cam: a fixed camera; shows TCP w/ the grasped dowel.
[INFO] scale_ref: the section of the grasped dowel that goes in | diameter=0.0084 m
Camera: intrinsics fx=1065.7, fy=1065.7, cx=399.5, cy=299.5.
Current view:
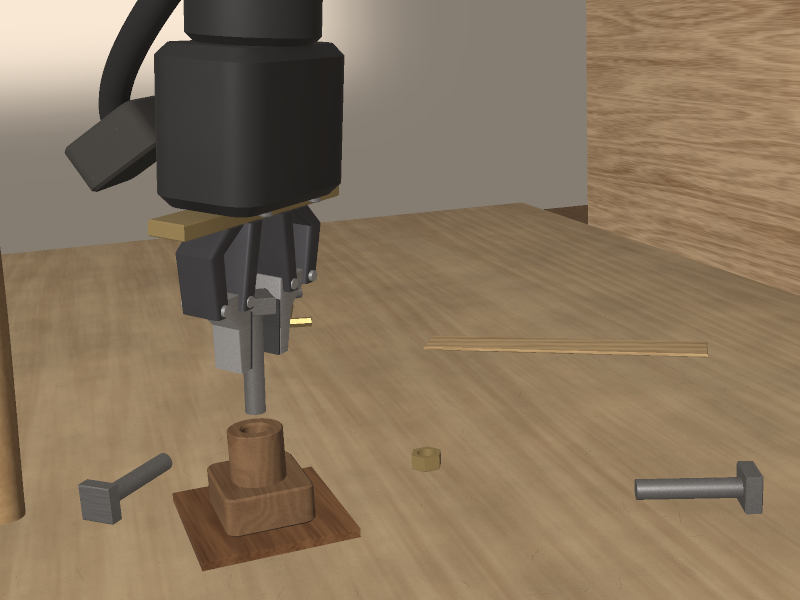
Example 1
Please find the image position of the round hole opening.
(254, 427)

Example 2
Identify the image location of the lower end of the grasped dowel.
(255, 411)

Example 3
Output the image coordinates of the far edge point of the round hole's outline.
(254, 423)

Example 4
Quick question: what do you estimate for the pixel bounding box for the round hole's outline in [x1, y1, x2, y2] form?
[241, 423, 267, 432]

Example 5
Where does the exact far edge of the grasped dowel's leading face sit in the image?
(255, 407)

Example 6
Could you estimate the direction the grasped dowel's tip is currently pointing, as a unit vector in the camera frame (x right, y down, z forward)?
[0.00, 0.96, 0.26]

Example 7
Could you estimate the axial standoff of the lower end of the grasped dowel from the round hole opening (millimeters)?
7.3 mm

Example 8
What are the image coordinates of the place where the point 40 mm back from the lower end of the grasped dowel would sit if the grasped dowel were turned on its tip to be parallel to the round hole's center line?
(247, 316)

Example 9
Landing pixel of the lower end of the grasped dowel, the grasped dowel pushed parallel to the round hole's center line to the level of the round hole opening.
(257, 428)

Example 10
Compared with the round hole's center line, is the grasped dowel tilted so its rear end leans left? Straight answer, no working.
No

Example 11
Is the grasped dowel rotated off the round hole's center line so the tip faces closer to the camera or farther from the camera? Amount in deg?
Farther, 2 degrees
